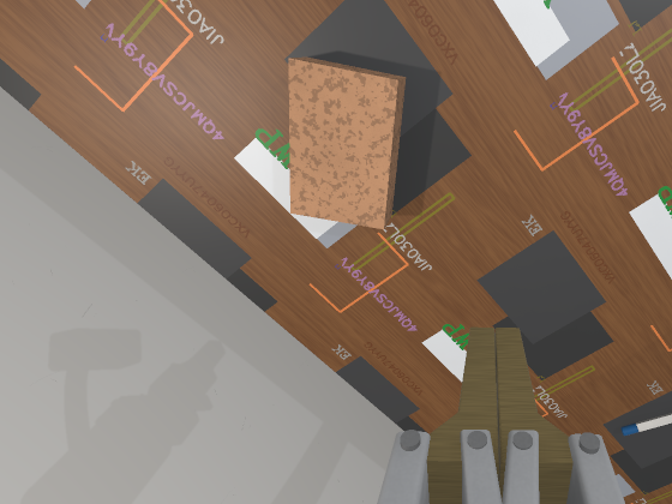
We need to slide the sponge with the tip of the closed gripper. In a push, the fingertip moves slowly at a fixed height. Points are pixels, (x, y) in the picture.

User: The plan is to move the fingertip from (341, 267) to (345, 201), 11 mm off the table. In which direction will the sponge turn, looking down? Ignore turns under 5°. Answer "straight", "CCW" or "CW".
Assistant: straight
